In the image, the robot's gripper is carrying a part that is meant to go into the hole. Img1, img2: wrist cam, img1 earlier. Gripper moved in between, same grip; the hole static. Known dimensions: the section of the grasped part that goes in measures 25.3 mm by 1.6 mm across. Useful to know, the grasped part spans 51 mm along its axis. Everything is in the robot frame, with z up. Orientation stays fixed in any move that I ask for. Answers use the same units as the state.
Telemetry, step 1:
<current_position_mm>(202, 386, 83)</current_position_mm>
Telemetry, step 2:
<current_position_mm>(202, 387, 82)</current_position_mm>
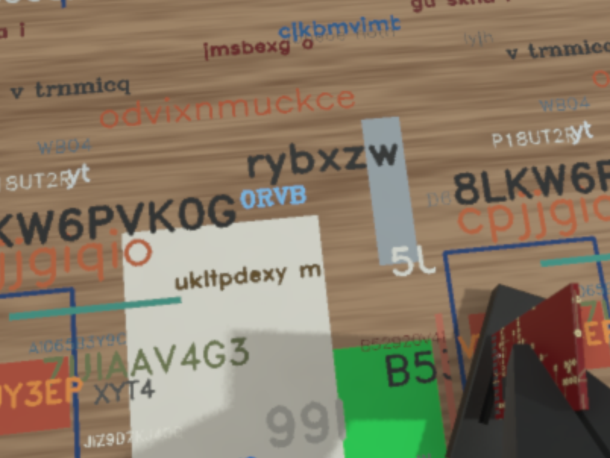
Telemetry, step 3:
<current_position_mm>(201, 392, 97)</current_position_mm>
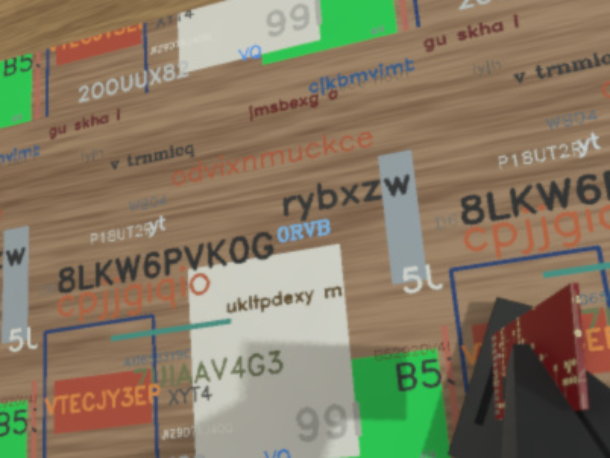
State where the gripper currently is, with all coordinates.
(201, 392, 97)
